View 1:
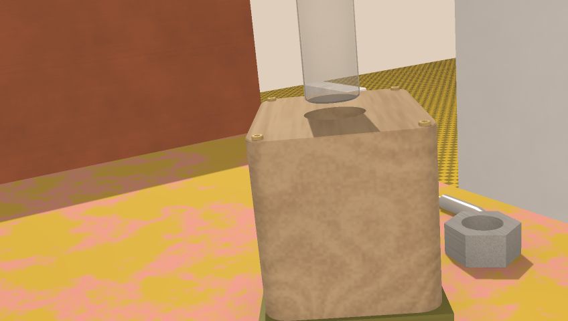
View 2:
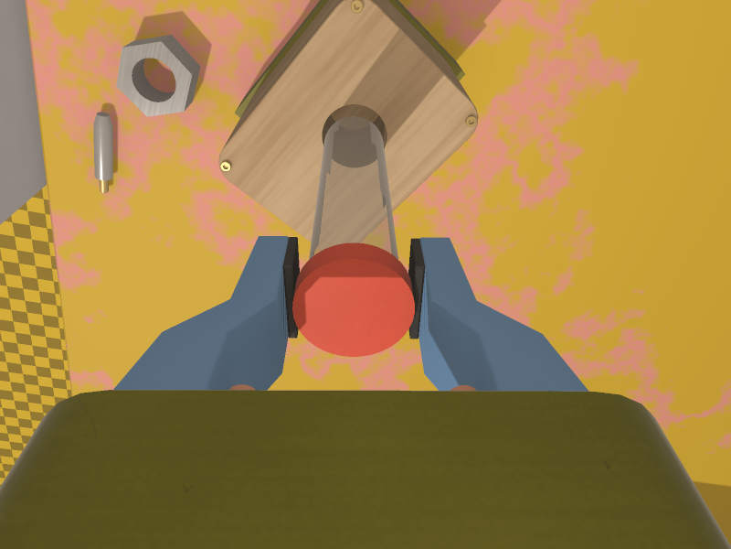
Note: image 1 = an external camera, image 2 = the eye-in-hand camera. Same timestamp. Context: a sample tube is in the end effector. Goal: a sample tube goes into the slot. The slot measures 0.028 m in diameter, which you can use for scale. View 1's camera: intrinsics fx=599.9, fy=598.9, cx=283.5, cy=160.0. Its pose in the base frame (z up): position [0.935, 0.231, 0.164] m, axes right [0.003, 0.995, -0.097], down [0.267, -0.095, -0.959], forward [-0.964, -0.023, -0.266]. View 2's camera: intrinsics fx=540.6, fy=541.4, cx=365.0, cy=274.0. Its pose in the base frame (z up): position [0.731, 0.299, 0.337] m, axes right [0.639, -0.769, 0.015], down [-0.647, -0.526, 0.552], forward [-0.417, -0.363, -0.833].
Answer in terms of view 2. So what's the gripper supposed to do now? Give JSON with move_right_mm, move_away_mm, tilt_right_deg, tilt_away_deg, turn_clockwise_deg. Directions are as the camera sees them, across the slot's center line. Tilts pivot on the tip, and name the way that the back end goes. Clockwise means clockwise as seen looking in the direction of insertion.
{"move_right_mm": 0.3, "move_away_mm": -1.1, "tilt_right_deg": 0, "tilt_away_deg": 0, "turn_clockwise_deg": 0}
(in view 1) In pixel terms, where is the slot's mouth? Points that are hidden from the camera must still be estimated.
(334, 112)
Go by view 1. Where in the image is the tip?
(332, 98)
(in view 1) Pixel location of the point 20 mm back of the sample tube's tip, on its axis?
(328, 54)
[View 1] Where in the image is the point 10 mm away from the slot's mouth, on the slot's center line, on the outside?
(333, 91)
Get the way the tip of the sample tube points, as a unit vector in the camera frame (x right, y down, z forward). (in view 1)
[0.10, 0.96, 0.27]
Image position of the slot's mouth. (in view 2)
(354, 137)
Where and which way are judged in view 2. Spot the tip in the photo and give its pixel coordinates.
(353, 144)
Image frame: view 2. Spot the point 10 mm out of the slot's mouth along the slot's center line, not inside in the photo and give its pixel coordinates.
(354, 145)
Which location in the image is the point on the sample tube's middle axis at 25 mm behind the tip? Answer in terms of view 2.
(353, 167)
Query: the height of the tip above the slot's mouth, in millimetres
6.4
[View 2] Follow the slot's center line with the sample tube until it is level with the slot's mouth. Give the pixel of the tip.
(353, 139)
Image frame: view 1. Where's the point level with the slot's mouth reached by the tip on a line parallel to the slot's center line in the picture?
(333, 112)
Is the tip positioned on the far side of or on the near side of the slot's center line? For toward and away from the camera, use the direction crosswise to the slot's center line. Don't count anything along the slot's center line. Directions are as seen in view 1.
Far side
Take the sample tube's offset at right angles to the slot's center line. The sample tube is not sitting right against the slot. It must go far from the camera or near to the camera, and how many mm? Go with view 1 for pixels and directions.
Near to the camera, by 1.0 mm.
